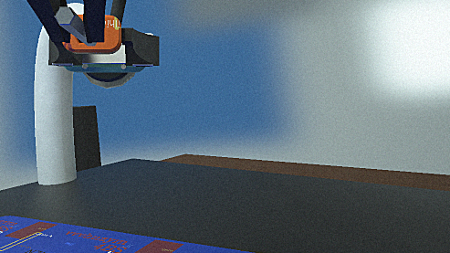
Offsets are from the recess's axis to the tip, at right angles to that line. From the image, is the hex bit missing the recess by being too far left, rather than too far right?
No
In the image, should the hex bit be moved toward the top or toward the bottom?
Top
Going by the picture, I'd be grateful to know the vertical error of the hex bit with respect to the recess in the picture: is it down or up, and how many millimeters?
Down, 5 mm
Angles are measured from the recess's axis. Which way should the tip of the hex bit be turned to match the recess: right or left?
Left
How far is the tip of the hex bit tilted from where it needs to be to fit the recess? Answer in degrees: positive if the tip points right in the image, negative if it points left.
+2°
